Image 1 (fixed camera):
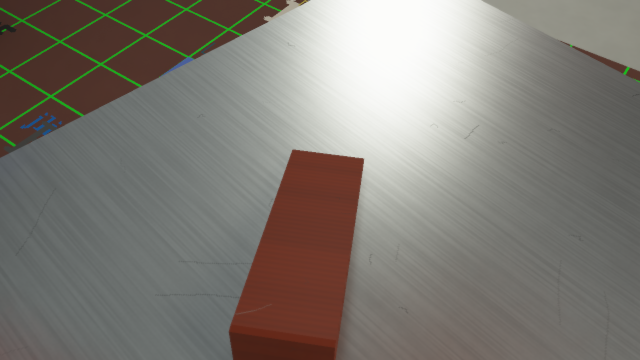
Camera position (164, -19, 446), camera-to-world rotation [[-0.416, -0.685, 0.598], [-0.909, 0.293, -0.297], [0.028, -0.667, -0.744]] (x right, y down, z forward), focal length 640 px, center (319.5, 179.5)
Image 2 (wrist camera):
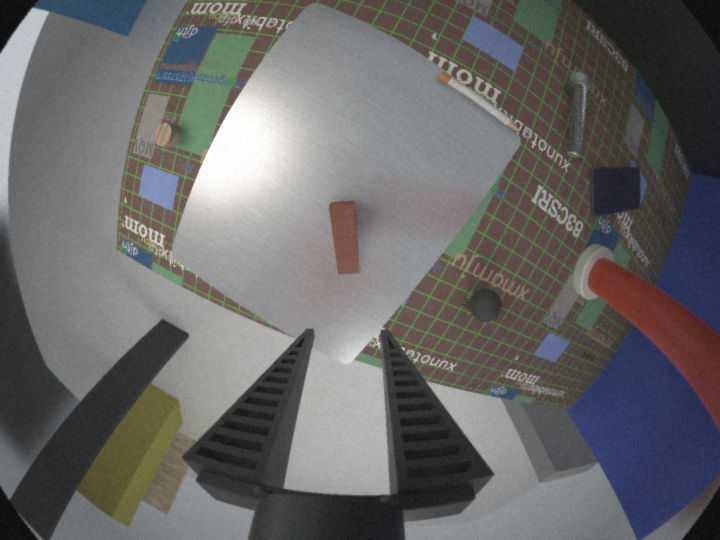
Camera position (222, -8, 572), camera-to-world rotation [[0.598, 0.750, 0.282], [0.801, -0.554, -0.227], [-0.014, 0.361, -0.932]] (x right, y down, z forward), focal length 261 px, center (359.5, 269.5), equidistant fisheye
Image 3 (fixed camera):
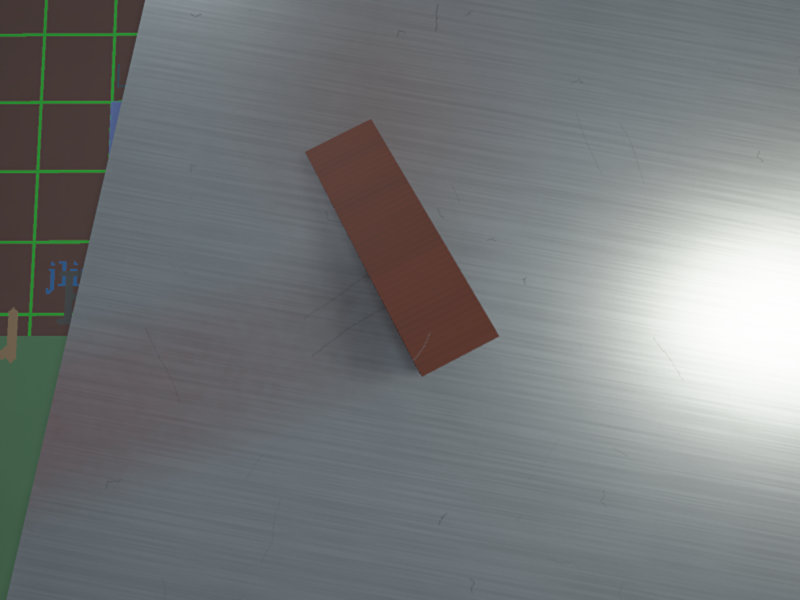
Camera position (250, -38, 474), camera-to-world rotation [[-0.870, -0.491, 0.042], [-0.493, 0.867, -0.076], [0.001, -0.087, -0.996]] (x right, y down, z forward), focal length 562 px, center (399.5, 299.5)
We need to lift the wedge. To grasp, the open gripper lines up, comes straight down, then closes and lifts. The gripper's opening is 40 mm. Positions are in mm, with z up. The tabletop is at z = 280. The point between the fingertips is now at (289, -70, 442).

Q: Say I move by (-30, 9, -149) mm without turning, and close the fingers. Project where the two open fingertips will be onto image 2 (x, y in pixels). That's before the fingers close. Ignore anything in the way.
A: (326, 230) and (363, 229)

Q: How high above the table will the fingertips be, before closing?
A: 13 mm

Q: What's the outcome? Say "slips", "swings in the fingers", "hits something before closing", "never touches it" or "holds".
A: holds
